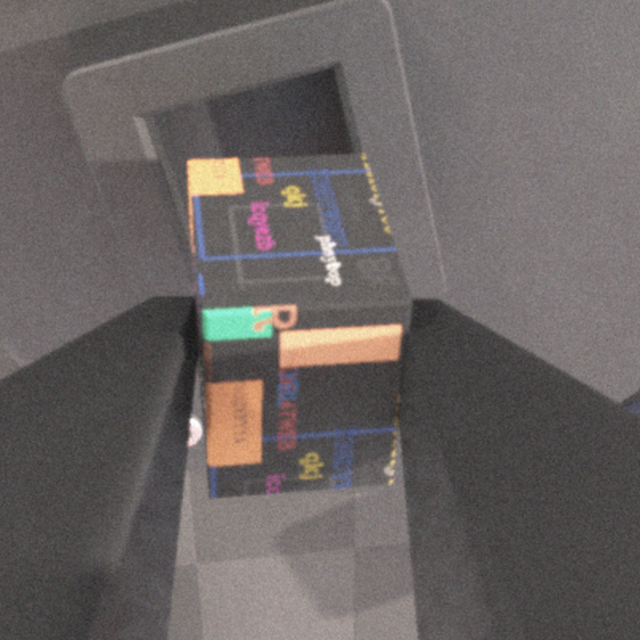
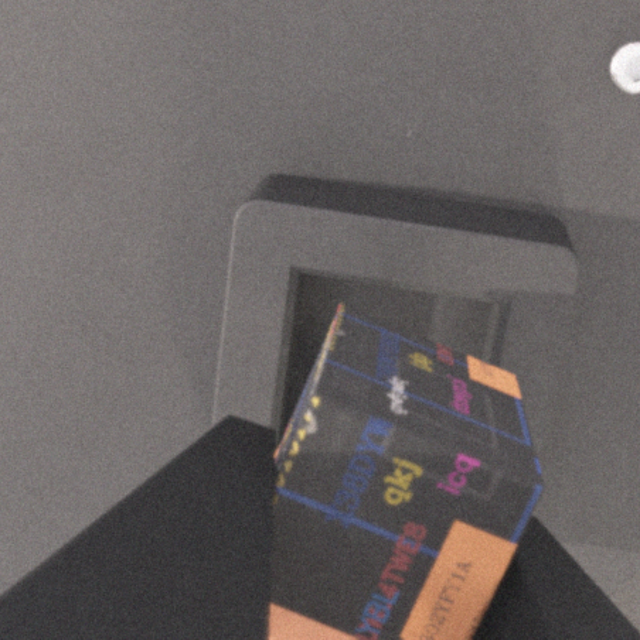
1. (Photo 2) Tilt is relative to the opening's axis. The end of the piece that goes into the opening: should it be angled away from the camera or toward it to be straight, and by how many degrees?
Toward the camera, 5°
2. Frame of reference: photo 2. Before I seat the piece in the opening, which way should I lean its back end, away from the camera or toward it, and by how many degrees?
Away from the camera, by 5 degrees.
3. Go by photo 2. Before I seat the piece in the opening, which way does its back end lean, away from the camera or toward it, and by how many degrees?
Toward the camera, by 5 degrees.
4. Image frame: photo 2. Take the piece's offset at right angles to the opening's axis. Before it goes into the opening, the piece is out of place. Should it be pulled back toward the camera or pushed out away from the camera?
Pushed out
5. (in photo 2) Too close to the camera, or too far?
Too close.
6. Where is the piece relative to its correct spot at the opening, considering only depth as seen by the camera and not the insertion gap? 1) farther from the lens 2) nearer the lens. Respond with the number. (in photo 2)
2
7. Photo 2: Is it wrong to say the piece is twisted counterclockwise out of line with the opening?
Yes
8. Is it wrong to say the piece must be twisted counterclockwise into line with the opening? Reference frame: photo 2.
No
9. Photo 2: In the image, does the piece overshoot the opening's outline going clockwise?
Yes.
